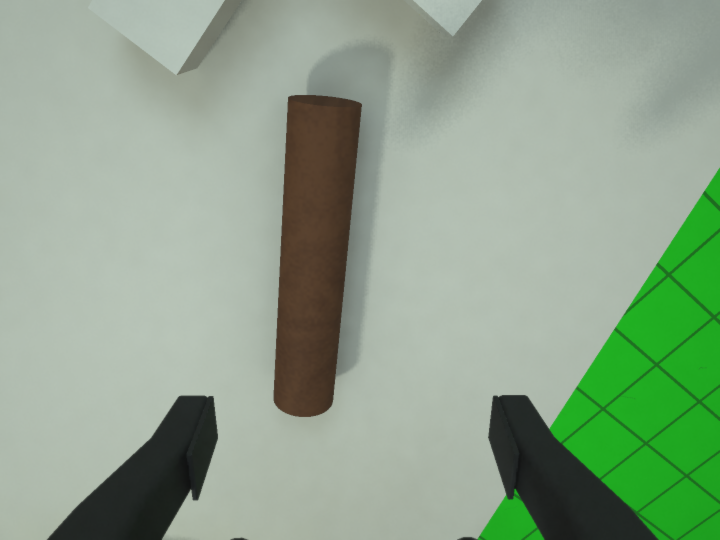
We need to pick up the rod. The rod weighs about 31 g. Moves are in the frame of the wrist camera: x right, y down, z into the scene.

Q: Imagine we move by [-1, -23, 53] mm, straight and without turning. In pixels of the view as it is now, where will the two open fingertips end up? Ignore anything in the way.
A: [252, 311] and [454, 311]

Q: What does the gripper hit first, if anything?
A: Nothing
